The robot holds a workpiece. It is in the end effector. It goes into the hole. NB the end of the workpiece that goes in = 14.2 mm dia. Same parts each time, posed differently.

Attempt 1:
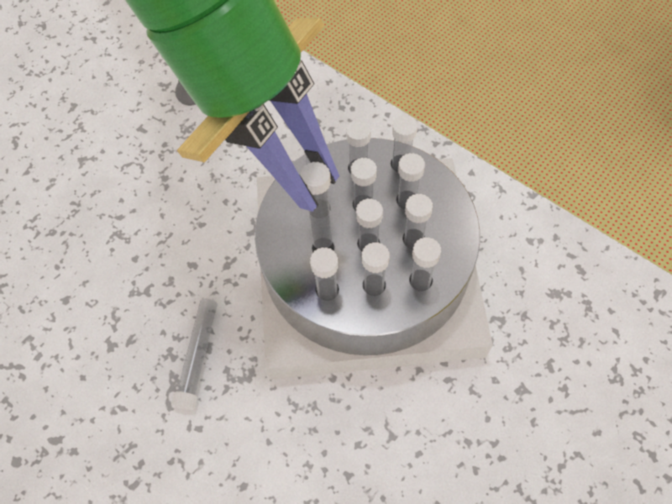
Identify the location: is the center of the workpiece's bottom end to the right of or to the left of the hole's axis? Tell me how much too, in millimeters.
0.0 mm

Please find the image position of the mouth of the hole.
(323, 247)

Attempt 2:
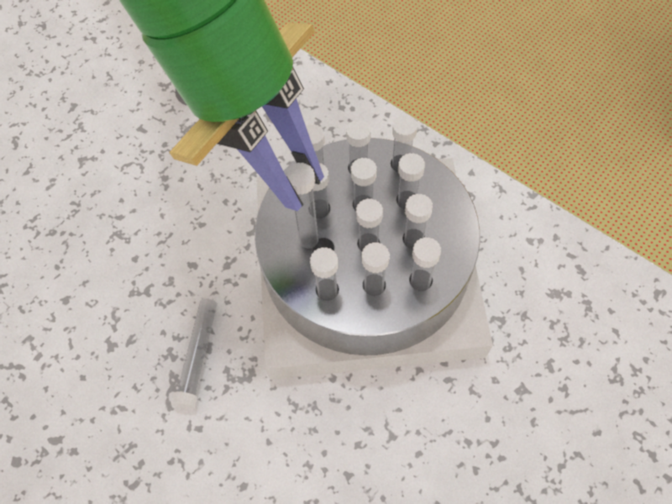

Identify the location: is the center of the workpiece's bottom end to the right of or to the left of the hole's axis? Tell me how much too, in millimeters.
left, 9.9 mm

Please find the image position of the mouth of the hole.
(323, 247)

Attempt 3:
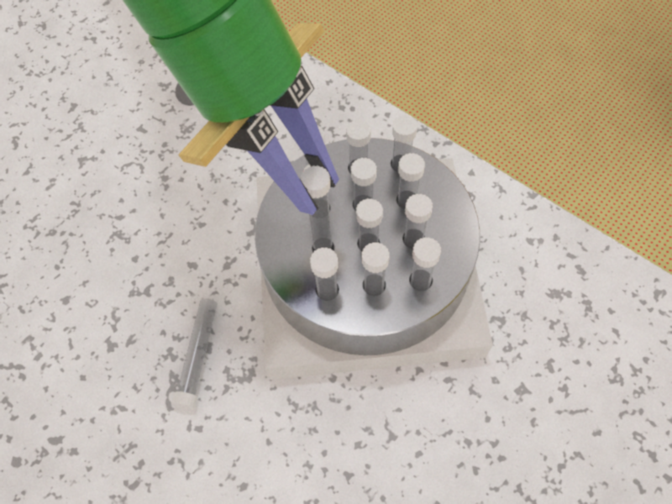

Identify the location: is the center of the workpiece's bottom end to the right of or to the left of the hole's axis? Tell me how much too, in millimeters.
left, 0.3 mm

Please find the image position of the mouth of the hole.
(323, 247)

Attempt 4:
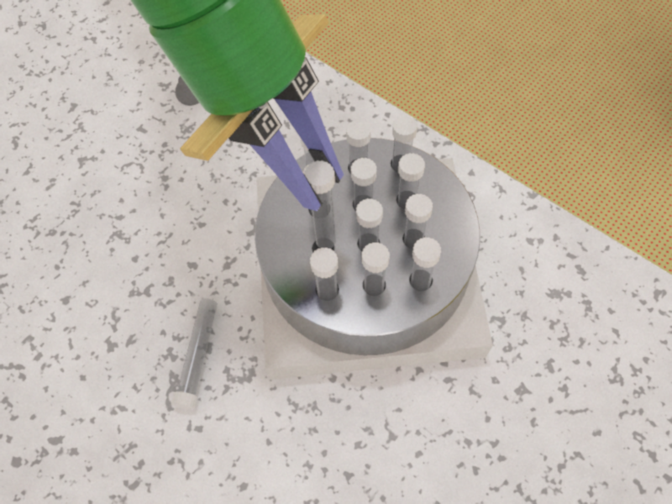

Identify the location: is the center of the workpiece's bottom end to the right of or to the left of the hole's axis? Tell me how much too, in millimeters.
right, 2.6 mm

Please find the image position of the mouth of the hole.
(323, 247)
